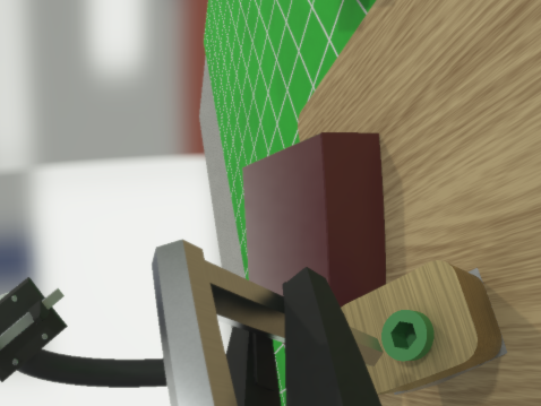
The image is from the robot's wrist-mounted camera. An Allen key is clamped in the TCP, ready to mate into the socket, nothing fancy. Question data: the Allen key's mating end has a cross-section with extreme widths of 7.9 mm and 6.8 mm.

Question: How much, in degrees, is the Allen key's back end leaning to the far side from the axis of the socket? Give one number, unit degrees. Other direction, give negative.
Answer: -5.3

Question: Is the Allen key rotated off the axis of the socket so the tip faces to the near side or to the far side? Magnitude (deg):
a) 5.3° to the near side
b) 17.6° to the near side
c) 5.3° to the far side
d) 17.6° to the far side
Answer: c

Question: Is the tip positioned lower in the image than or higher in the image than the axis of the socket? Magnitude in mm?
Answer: 5 mm lower

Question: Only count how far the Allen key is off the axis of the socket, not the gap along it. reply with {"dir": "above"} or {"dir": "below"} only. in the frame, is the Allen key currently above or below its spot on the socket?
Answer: {"dir": "below"}

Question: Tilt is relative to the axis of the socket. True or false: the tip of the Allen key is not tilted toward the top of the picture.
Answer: True

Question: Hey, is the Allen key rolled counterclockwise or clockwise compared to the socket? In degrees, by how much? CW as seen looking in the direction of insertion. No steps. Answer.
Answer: 9.9° counterclockwise

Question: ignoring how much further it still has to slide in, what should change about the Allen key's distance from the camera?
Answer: make it farther

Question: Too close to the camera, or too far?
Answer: Too close.

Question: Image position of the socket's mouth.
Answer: (403, 335)

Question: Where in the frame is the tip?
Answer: (369, 352)

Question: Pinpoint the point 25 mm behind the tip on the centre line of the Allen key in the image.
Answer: (316, 333)

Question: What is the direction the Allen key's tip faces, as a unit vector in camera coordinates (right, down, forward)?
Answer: [0.65, 0.39, 0.65]

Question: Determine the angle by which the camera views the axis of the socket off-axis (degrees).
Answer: 26.7

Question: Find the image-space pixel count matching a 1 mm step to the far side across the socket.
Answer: 3.1

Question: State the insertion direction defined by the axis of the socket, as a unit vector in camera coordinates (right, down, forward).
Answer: [0.74, 0.23, 0.63]

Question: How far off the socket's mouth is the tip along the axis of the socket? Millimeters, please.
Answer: 21 mm

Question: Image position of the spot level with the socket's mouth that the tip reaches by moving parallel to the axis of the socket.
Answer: (406, 352)
